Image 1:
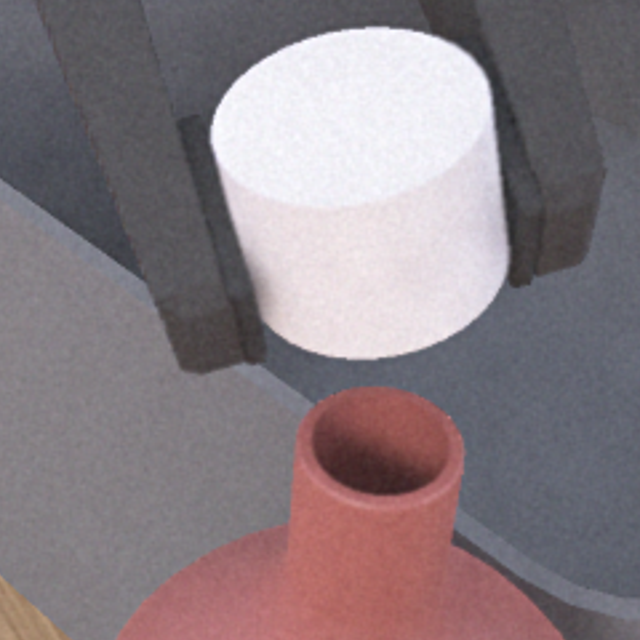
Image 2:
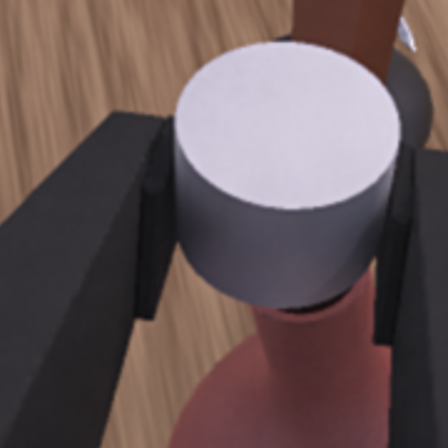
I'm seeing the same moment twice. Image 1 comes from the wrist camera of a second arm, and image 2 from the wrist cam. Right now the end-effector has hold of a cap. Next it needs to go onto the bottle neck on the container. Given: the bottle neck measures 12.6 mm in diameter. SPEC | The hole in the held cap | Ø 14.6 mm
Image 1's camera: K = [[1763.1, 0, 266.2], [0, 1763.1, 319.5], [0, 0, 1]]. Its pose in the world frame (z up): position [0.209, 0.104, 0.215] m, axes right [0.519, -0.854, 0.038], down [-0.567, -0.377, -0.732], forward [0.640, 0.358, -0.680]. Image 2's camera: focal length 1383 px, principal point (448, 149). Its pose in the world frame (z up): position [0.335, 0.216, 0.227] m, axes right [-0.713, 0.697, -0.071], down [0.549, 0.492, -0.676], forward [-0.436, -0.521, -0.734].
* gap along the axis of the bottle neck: 13.3 mm
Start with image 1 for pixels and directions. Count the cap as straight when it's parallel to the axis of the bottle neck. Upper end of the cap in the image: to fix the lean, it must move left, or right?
right
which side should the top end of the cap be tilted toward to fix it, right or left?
right
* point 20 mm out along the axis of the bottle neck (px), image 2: (274, 135)
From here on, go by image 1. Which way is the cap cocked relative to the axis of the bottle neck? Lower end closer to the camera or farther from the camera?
farther
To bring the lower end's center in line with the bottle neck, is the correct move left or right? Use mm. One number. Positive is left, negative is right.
-1.6
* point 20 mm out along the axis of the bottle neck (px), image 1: (405, 238)
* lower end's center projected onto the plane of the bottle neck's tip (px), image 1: (364, 398)
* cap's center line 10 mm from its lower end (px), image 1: (358, 160)
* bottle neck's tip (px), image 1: (380, 444)
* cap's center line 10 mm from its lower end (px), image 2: (286, 153)
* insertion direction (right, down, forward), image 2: [0.07, 0.68, 0.73]
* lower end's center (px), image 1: (378, 267)
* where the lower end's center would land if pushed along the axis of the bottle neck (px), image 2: (301, 311)
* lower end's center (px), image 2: (279, 225)
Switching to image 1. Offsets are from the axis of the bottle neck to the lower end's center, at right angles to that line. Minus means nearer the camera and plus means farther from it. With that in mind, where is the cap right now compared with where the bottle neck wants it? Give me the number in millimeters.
+4.6 mm
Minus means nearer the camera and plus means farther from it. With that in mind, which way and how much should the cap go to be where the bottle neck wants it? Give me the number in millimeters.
-4.6 mm
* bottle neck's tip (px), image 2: (306, 272)
